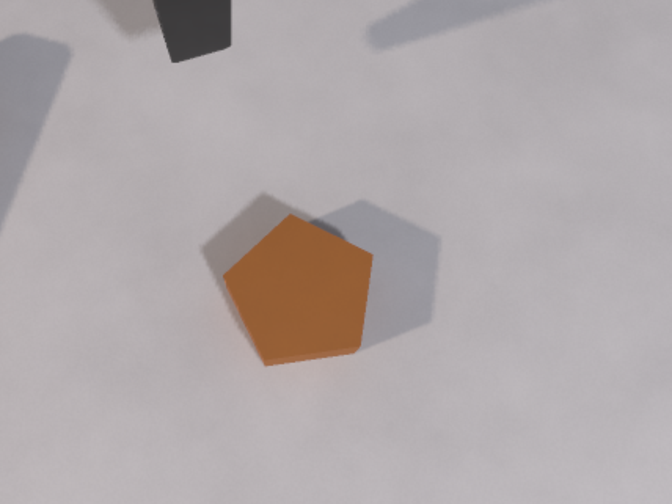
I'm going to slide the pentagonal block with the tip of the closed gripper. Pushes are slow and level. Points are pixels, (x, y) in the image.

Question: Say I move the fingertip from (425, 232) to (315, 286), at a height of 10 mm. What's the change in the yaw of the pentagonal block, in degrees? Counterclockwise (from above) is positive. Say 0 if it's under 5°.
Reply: 0
